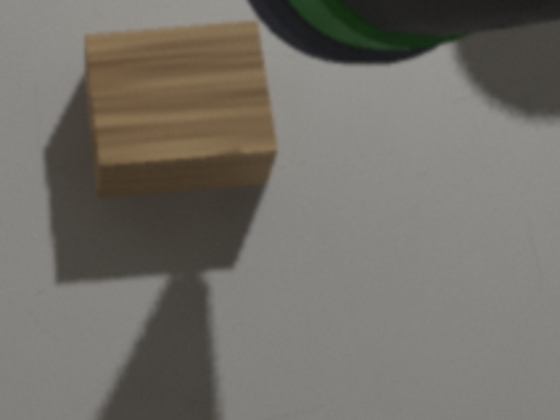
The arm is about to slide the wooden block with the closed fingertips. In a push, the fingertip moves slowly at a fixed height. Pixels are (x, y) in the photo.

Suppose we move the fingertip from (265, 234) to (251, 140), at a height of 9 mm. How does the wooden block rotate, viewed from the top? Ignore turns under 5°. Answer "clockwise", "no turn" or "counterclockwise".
counterclockwise
